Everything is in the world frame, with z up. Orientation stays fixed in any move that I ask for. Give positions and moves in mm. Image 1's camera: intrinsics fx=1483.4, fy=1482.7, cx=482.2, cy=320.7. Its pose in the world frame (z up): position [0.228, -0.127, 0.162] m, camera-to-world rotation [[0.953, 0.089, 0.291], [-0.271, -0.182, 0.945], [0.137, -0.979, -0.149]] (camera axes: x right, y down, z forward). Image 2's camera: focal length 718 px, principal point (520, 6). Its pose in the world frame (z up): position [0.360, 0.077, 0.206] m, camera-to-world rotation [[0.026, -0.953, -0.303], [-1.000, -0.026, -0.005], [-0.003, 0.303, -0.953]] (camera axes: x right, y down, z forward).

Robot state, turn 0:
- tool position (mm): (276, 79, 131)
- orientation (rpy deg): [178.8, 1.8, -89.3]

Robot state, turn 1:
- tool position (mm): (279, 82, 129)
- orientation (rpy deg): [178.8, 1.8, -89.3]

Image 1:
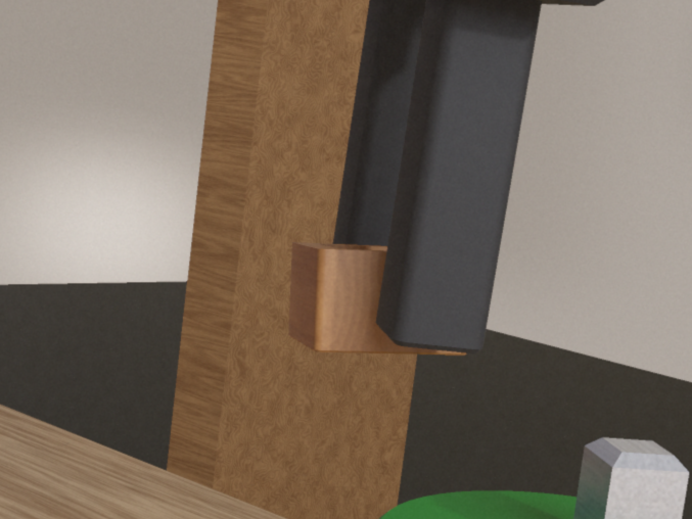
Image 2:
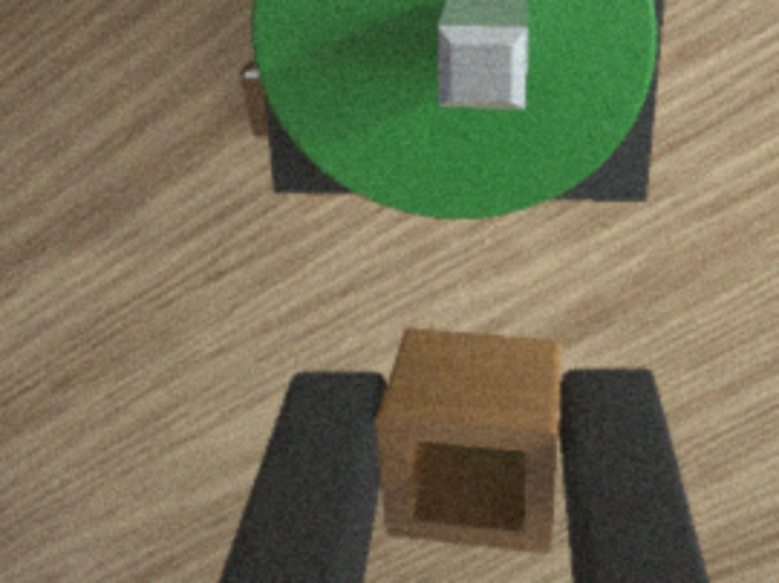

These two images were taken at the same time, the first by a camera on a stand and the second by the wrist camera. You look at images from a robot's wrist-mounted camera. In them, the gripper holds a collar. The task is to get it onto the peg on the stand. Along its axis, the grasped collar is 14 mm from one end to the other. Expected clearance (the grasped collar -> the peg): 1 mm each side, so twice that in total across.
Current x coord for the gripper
279

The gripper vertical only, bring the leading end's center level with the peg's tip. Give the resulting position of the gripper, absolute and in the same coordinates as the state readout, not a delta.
(279, 82, 116)
